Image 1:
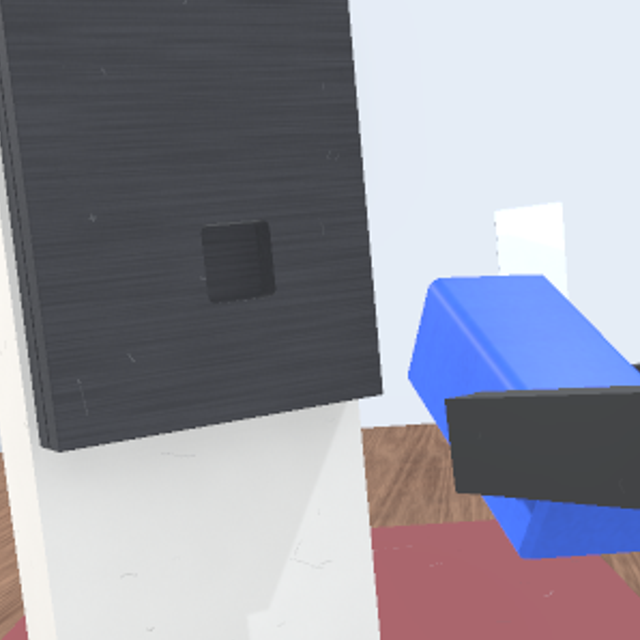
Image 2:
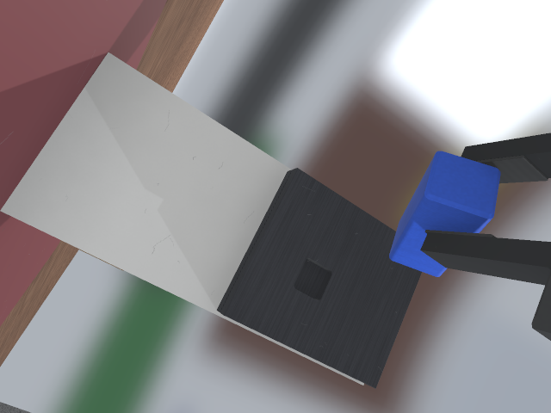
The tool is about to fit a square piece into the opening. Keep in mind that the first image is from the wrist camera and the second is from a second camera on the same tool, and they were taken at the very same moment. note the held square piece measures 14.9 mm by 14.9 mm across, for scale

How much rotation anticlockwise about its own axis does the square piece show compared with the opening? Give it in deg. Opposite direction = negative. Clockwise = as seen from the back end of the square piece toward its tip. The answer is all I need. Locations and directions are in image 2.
0
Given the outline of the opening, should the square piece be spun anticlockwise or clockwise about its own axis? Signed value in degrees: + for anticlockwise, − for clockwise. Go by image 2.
0
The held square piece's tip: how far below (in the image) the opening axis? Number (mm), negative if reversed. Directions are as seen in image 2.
-16.6
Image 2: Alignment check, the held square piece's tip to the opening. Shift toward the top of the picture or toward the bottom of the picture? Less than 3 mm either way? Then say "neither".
Down
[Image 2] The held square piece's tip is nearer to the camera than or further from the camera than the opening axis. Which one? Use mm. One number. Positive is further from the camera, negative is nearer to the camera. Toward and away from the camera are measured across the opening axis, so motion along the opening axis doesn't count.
-8.7
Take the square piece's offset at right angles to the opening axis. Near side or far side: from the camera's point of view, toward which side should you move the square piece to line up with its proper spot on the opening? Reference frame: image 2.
Far side
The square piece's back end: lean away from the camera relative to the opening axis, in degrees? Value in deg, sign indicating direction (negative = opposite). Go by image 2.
-25
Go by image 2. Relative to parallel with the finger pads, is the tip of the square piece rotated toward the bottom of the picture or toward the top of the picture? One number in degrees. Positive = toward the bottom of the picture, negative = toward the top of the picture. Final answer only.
17
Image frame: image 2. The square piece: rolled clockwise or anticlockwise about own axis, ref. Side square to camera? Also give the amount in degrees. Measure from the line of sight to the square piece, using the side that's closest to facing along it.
Anticlockwise, 16°
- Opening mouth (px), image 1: x=239, y=261
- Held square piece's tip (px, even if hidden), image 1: x=472, y=326
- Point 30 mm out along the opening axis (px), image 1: x=322, y=246
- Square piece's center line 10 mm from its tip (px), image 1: x=507, y=371
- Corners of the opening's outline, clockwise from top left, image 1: x=200, y=225, x=268, y=218, x=276, y=296, x=208, y=304
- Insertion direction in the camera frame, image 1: [-0.38, -0.07, 0.92]
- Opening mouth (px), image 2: x=313, y=279
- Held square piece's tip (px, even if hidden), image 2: x=418, y=248
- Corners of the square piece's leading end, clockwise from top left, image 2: x=401, y=222, x=445, y=237, x=436, y=275, x=390, y=258
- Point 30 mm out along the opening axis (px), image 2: x=346, y=287
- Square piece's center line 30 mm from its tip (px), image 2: x=458, y=189
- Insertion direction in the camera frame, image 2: [-0.37, 0.06, 0.93]
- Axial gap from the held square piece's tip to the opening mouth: 79.7 mm
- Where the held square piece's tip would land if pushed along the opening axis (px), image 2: x=301, y=242
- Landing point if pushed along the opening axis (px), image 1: x=190, y=336
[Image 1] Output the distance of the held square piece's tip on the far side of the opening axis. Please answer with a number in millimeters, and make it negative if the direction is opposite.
-12.7
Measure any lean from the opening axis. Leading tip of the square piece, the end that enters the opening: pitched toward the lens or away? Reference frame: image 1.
Away
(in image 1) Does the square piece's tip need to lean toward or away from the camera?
It needs to lean toward the camera.
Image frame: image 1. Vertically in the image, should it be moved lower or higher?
Higher
